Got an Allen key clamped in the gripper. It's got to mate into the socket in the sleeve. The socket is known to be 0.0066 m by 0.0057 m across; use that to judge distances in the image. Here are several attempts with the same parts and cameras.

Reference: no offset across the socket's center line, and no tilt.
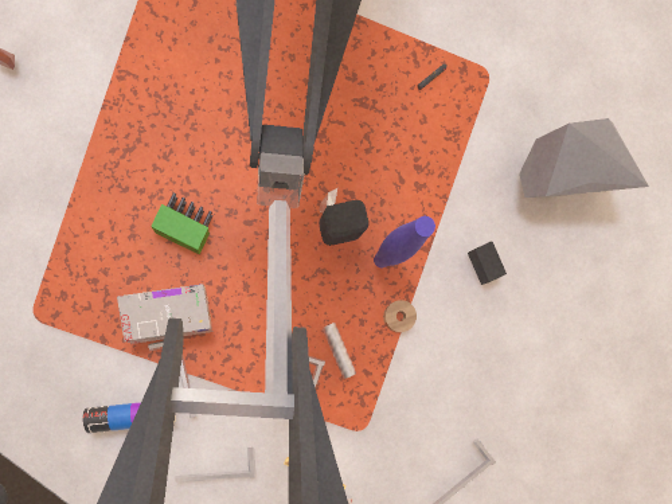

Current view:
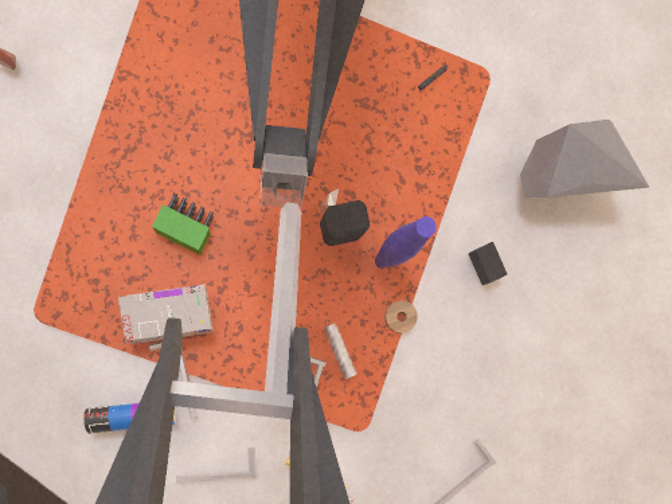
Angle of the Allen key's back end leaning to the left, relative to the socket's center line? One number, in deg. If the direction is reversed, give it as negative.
3

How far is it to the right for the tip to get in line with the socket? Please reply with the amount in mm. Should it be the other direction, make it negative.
-2
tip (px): [291, 210]
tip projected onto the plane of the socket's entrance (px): [290, 193]

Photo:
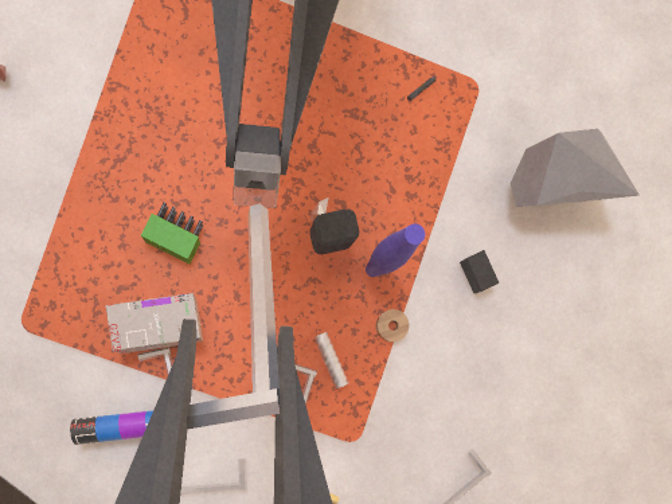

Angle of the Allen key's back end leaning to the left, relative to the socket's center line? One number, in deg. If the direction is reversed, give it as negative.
-3

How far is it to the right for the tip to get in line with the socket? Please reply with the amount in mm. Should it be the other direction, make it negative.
-1
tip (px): [257, 211]
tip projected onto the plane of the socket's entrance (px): [258, 201]
